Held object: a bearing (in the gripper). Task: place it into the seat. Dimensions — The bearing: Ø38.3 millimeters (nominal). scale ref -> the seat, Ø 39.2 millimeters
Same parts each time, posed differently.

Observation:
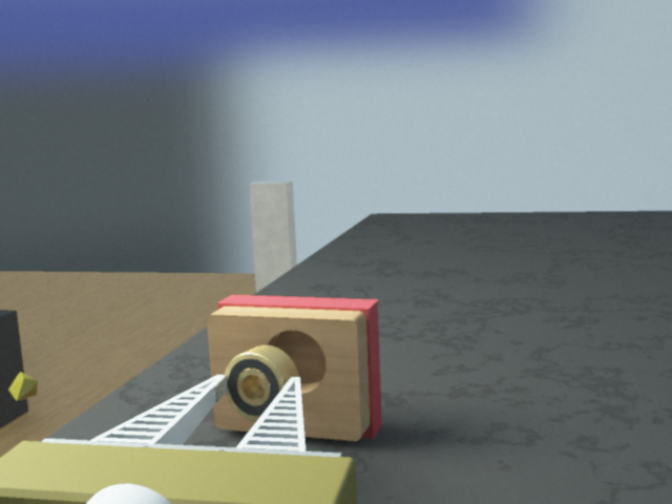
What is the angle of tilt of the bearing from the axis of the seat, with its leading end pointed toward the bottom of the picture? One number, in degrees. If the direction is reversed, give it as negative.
+2
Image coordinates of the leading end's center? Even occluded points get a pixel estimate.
[269, 378]
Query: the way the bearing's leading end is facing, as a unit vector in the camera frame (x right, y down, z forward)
[0.43, -0.14, 0.89]

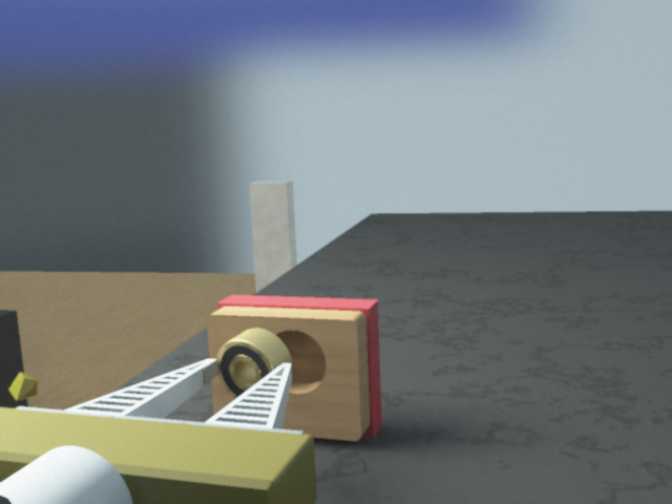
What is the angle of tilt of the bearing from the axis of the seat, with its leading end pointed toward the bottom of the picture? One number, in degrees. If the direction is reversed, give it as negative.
-6
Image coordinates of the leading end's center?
[263, 360]
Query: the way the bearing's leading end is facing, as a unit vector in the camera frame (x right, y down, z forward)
[0.49, -0.28, 0.82]

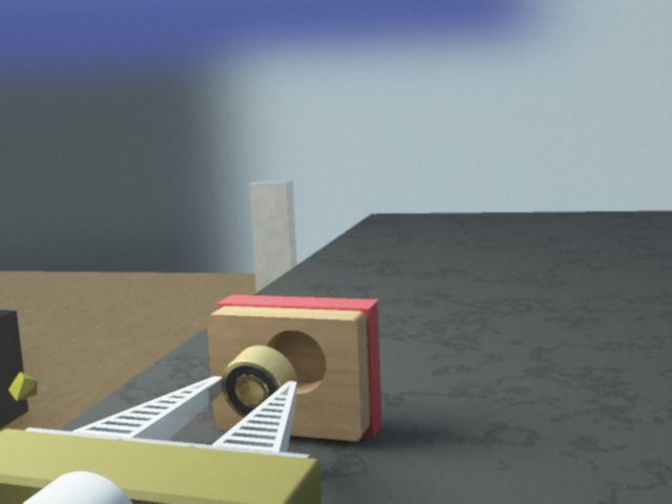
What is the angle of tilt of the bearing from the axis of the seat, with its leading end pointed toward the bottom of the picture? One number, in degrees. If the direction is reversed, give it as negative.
-10
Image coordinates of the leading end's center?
[266, 376]
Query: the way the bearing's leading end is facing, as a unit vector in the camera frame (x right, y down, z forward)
[0.38, -0.36, 0.85]

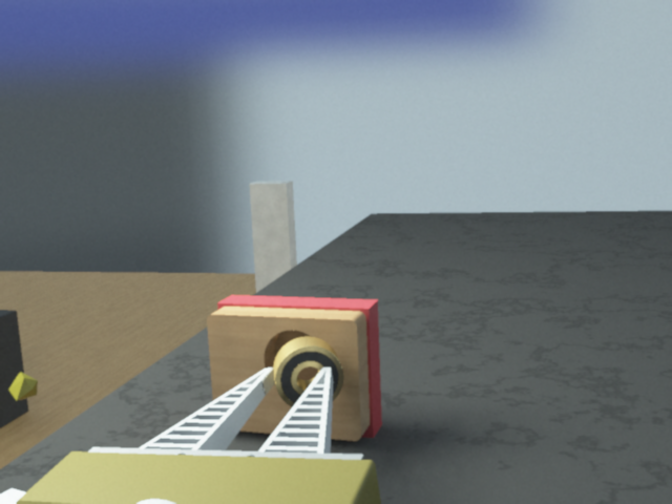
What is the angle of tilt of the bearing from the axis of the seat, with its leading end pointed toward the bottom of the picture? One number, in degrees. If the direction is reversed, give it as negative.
0
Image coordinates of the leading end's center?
[306, 368]
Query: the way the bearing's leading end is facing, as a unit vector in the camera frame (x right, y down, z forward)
[-0.13, -0.20, 0.97]

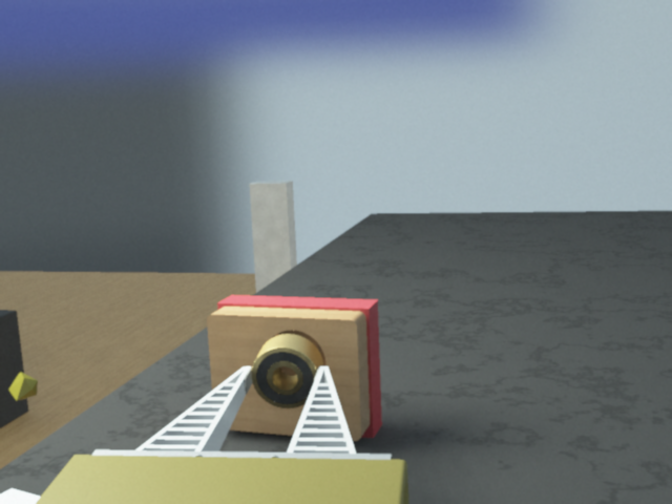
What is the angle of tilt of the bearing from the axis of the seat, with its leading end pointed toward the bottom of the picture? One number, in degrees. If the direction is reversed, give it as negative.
-7
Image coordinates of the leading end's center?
[290, 364]
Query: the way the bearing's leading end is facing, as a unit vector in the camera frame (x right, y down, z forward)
[0.14, -0.32, 0.94]

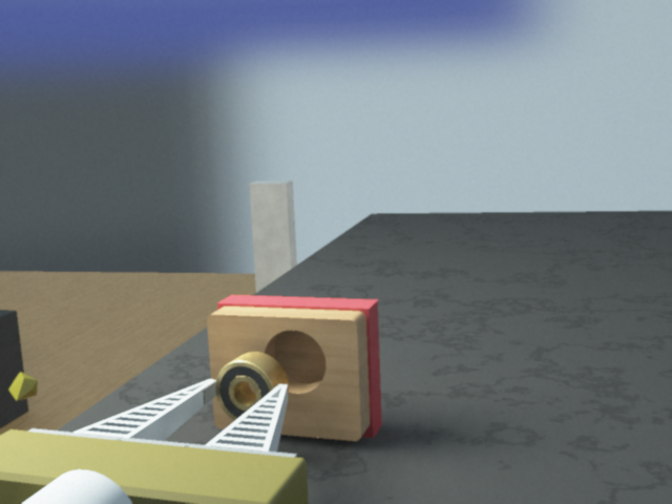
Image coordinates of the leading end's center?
[259, 383]
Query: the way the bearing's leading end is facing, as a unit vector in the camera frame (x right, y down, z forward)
[0.39, -0.19, 0.90]

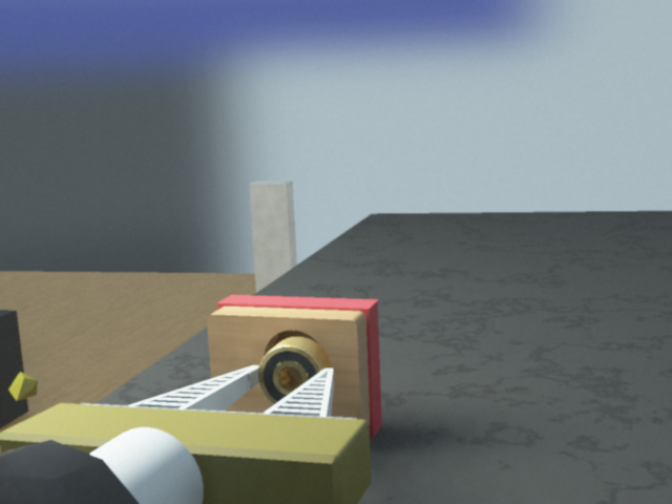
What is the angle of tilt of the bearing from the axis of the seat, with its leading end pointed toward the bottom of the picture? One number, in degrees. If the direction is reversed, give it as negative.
0
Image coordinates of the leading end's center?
[300, 368]
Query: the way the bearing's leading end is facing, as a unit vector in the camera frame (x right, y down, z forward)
[0.28, -0.19, 0.94]

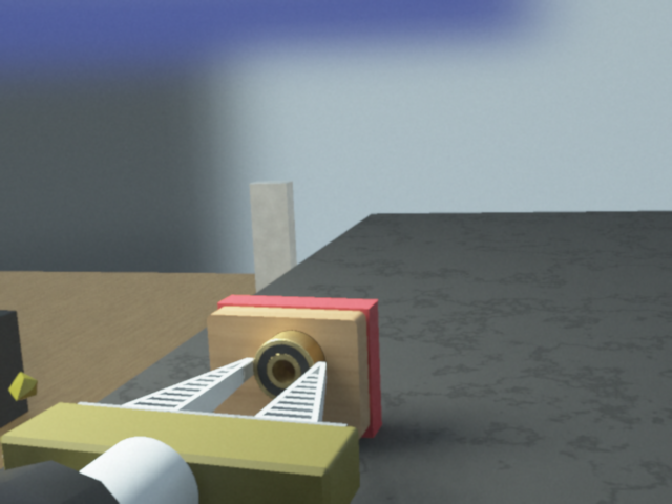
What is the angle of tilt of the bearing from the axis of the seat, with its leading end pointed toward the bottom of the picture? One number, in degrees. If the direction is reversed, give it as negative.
0
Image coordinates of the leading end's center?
[294, 362]
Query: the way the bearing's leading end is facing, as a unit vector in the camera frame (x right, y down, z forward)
[0.30, -0.19, 0.93]
